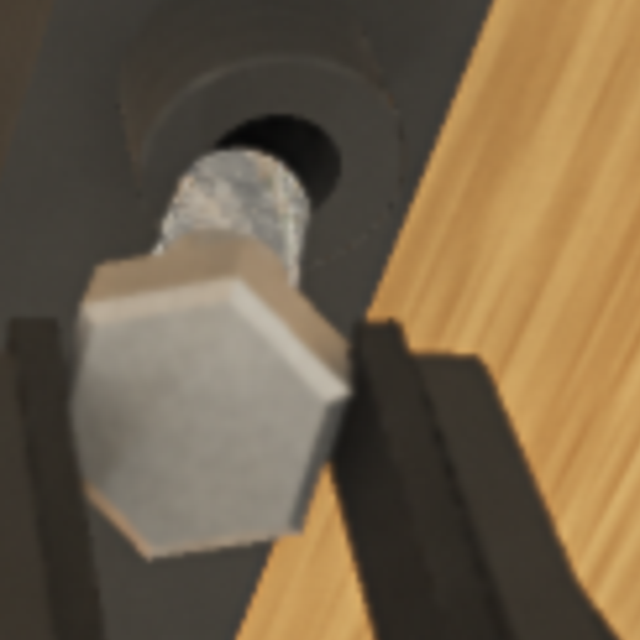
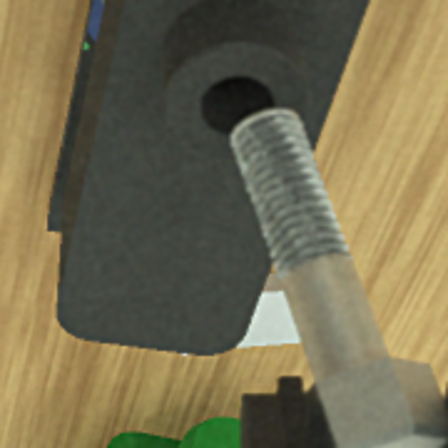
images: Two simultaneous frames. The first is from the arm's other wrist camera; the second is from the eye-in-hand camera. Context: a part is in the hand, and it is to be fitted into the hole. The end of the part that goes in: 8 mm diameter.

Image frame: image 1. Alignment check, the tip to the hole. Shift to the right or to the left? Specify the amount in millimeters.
right, 2.6 mm
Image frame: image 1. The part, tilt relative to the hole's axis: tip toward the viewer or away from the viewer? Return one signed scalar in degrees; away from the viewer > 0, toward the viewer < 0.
23
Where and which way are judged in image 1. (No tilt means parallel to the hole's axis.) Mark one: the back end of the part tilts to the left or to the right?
left
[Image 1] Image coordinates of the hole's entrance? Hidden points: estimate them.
(273, 170)
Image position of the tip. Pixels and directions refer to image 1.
(240, 209)
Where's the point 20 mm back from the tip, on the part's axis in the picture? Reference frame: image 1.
(217, 307)
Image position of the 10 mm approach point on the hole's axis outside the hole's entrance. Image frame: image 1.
(303, 266)
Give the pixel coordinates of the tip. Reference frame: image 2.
(264, 128)
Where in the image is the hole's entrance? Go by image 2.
(237, 106)
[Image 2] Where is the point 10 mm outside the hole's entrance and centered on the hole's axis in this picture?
(243, 162)
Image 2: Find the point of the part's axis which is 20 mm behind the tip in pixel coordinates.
(323, 289)
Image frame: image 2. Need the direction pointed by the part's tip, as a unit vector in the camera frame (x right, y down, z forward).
[-0.25, -0.83, 0.49]
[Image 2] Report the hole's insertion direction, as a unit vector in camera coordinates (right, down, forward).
[-0.01, -0.64, 0.77]
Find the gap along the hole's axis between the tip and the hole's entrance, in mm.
4.2 mm
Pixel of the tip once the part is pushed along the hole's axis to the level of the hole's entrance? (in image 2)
(261, 105)
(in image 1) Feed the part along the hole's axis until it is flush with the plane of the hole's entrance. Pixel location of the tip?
(229, 171)
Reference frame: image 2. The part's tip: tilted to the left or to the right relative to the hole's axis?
left
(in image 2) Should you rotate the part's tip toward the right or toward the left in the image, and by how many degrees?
Toward the right, 11°
